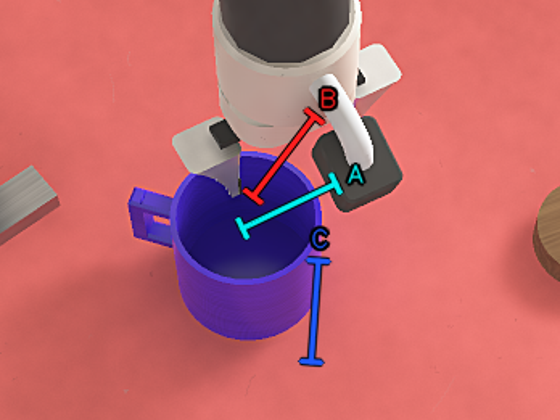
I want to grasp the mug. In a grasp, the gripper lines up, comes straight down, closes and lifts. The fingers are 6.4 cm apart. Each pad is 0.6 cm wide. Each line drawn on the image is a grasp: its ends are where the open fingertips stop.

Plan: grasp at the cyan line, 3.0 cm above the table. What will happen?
It's held firmly, and lifts cleanly.
